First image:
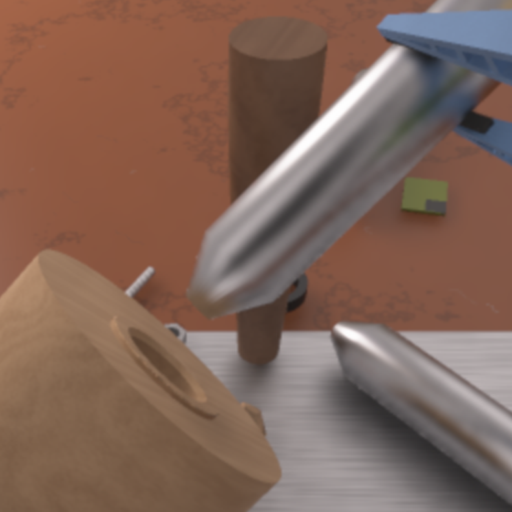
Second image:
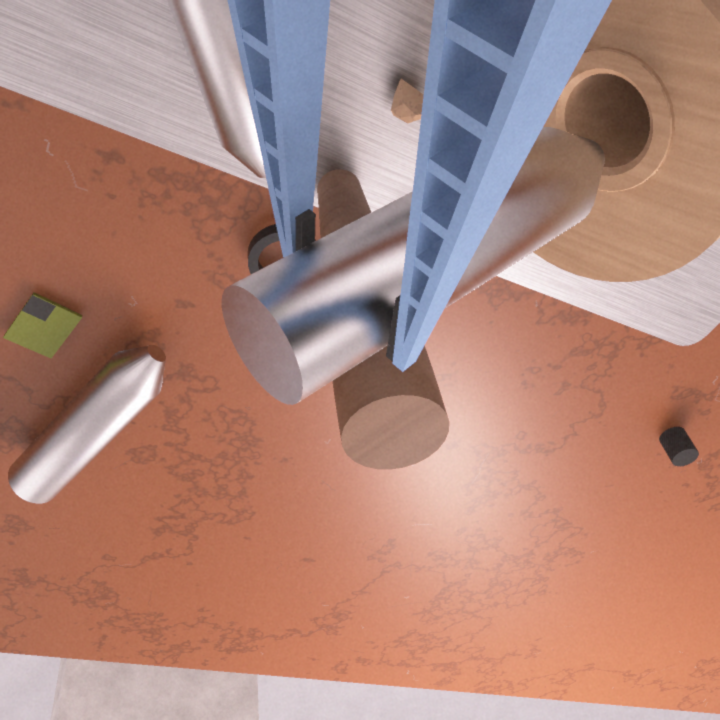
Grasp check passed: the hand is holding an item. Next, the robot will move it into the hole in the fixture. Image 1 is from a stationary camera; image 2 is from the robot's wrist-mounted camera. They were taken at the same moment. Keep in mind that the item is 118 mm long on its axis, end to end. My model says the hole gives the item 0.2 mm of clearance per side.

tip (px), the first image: x=197, y=307
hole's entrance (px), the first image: x=168, y=364
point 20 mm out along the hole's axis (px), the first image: x=212, y=318
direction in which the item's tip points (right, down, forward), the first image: [-0.71, 0.68, 0.16]
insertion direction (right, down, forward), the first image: [-0.68, 0.70, 0.20]
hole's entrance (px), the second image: x=602, y=124
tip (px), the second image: x=589, y=157
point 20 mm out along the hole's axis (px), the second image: x=565, y=147
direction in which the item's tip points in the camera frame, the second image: [0.75, -0.48, 0.47]
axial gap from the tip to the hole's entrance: 20.0 mm
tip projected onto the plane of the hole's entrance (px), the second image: x=625, y=132
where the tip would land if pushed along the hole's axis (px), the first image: x=152, y=354
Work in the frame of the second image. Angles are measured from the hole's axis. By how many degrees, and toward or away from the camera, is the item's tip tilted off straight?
2.1 degrees, toward the camera.
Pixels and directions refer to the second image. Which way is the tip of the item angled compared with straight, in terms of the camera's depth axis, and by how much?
Toward the camera, 2.1°
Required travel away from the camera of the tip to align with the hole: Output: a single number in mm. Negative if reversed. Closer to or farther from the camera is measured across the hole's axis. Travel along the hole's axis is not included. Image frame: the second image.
5.3
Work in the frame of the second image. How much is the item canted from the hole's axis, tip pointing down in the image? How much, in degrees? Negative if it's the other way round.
2.5
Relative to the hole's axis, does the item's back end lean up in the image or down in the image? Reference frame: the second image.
up
